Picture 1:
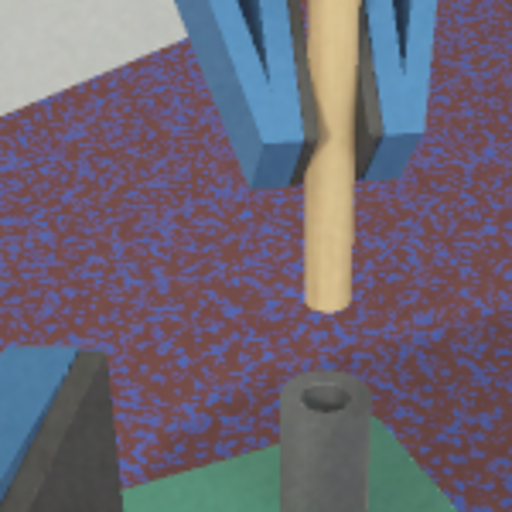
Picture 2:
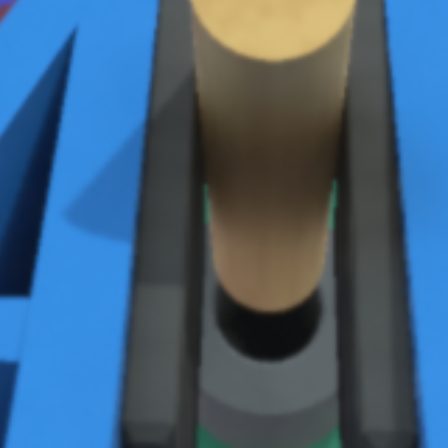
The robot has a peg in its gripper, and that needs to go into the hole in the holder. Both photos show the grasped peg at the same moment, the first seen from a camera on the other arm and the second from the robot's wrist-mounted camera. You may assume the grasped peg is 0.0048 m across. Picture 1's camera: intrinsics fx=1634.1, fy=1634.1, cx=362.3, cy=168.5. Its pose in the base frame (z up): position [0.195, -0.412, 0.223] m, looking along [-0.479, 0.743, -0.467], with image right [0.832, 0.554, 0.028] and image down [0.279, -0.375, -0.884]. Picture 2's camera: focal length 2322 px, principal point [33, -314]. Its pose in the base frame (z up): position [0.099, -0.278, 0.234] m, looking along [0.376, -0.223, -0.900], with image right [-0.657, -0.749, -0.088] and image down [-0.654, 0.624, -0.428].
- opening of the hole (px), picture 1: [325, 396]
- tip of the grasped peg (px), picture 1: [327, 299]
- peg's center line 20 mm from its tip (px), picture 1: [331, 127]
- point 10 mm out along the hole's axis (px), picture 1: [327, 318]
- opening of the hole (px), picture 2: [267, 307]
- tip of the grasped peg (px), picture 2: [268, 254]
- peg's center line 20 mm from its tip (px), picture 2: [270, 137]
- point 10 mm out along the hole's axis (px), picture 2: [268, 265]
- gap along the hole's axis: 12.4 mm
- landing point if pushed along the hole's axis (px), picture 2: [268, 307]
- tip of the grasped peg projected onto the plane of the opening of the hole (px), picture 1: [325, 396]
